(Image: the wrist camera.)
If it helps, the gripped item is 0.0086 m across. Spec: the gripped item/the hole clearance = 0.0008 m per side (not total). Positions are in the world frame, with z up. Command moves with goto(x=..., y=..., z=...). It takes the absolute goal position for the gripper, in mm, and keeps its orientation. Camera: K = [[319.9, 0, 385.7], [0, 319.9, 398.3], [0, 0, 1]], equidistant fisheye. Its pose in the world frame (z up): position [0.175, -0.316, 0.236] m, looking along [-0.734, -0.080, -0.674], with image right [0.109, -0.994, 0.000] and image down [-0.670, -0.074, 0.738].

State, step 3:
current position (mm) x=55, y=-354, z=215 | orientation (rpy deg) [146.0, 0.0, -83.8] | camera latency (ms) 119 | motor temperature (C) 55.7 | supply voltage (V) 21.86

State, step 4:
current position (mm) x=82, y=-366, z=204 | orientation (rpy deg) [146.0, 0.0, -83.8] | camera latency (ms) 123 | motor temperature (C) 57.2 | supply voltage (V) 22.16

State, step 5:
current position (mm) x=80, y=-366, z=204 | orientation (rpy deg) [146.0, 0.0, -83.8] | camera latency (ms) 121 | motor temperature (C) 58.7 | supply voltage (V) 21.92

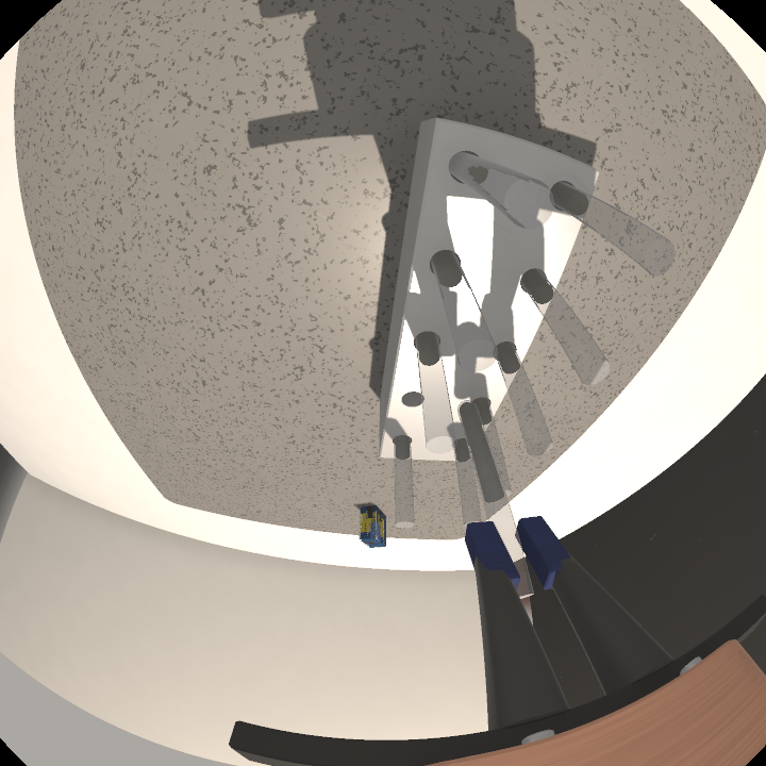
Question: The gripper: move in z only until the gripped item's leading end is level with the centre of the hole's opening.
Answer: goto(x=80, y=-366, z=200)
